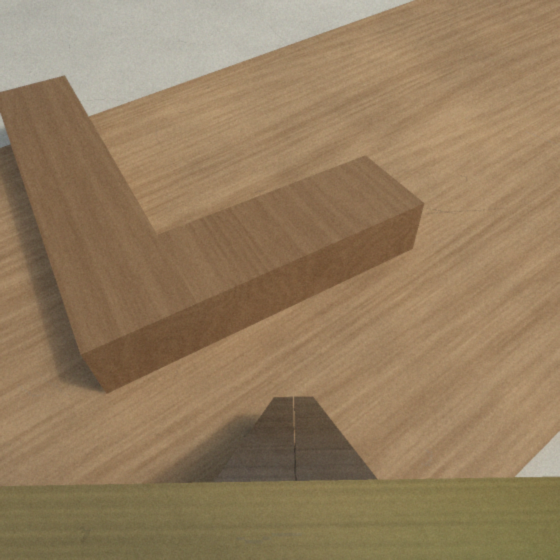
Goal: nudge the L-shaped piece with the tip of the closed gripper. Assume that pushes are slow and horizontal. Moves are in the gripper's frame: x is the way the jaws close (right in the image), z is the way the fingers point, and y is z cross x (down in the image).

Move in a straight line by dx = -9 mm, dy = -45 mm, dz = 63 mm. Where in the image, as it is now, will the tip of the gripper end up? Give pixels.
(262, 197)

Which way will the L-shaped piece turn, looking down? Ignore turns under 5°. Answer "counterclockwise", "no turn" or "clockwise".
counterclockwise
